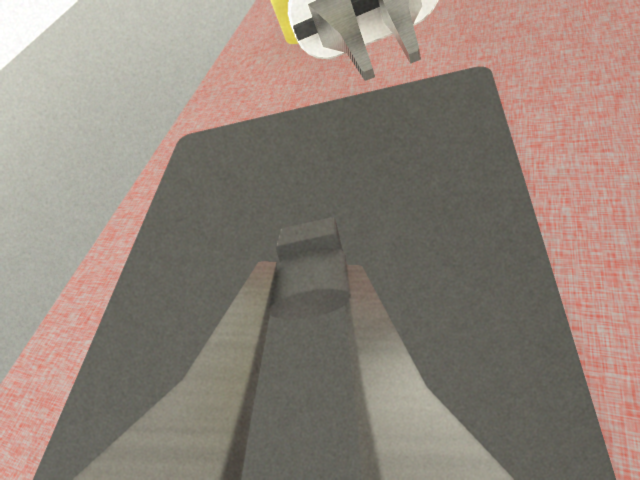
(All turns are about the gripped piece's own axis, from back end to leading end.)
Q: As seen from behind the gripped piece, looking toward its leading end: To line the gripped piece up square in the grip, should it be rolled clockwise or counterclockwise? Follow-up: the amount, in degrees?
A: clockwise, 16°
